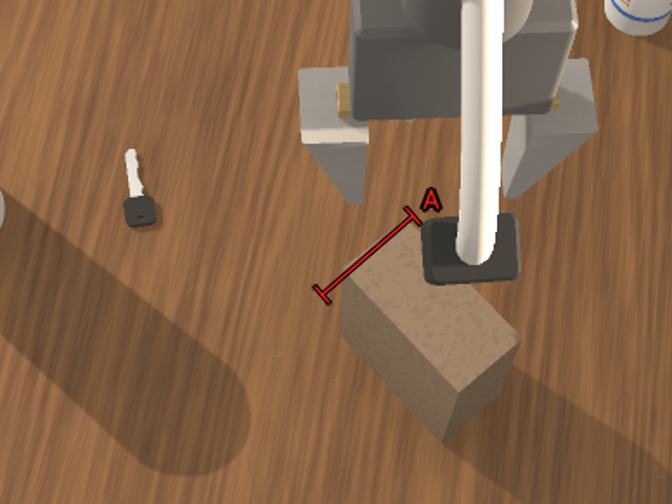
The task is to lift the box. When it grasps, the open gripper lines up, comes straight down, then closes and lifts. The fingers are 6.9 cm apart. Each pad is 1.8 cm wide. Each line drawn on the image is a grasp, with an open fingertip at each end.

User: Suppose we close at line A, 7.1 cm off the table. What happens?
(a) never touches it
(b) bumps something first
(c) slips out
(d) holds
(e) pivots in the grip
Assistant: d
